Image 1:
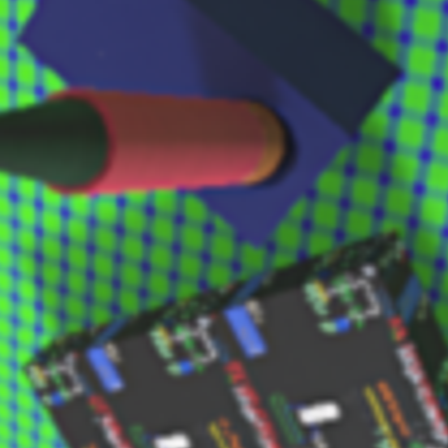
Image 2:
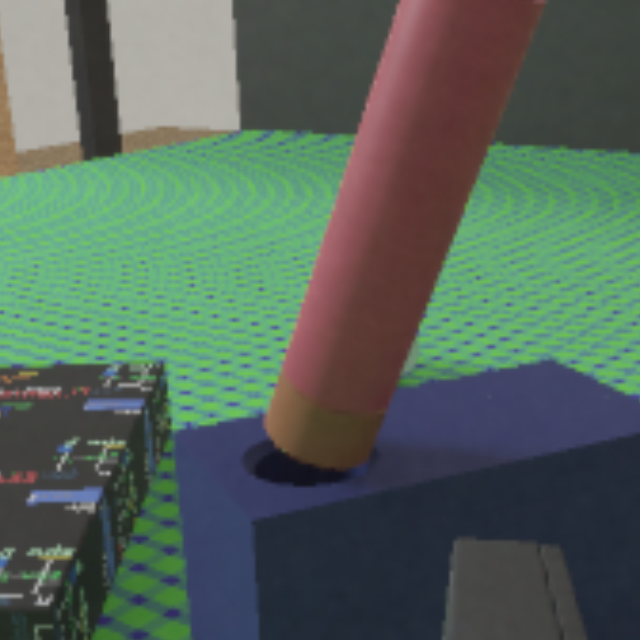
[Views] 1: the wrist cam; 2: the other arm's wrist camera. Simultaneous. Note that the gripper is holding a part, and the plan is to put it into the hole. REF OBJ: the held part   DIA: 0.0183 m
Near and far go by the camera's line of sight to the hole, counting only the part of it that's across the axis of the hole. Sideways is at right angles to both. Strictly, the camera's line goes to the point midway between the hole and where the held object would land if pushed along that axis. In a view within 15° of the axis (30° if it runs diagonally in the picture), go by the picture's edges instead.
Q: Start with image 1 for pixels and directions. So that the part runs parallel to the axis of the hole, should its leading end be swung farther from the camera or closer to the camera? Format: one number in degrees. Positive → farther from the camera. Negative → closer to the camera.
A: -13

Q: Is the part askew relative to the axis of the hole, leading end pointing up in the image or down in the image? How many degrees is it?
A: down, 16°

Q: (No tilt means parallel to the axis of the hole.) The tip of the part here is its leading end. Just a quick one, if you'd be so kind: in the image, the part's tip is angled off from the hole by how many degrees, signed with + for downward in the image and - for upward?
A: +16°

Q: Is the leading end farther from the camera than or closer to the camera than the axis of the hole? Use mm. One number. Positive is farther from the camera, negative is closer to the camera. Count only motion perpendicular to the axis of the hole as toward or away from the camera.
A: -1

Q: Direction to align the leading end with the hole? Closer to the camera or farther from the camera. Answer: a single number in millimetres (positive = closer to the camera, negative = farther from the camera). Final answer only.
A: -1

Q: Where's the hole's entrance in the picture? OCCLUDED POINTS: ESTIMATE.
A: x=253, y=142

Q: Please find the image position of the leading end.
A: x=247, y=142

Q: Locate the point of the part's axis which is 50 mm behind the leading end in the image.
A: x=139, y=142

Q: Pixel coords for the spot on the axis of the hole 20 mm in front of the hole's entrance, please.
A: x=218, y=175

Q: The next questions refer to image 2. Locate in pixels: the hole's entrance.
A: x=310, y=457

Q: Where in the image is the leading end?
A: x=316, y=441

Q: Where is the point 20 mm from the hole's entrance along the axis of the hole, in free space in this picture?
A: x=305, y=340

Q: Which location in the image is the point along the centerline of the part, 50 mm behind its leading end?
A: x=419, y=149

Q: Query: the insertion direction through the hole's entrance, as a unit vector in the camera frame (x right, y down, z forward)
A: [0.04, 0.92, 0.40]

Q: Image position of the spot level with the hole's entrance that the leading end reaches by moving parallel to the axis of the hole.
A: x=316, y=458

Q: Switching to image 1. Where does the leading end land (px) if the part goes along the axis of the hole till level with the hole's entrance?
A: x=252, y=137

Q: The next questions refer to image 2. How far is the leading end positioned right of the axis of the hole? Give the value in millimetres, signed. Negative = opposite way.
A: +1

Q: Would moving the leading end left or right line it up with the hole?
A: left

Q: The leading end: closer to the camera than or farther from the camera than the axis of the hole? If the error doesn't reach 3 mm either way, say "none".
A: none
